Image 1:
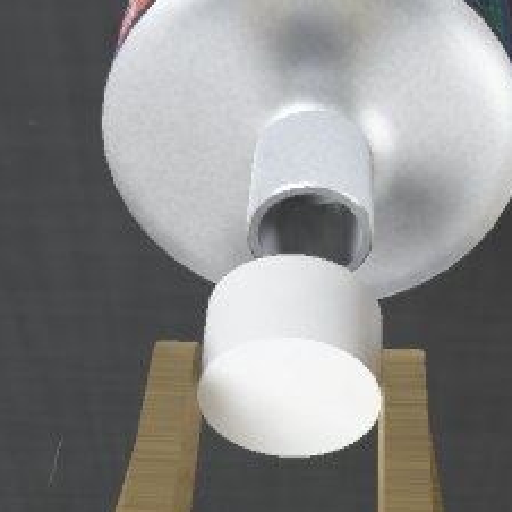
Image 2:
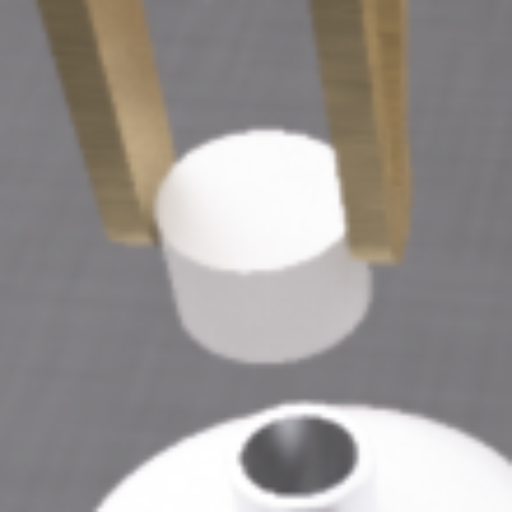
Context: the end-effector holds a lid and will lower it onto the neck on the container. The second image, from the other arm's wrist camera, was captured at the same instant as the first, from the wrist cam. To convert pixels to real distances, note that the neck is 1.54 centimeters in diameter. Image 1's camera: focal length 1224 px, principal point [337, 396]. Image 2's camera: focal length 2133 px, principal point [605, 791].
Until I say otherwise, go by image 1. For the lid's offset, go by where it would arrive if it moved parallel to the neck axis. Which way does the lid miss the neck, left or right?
left
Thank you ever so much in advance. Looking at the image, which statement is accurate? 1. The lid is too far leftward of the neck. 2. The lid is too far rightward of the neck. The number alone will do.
1
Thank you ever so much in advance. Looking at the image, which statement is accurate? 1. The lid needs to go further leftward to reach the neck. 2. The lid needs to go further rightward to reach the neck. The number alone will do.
2
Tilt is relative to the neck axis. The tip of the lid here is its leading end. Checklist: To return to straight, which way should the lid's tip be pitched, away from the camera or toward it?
The tip should be pitched 4° away from the camera.
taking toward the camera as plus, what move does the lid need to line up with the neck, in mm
-3.2 mm
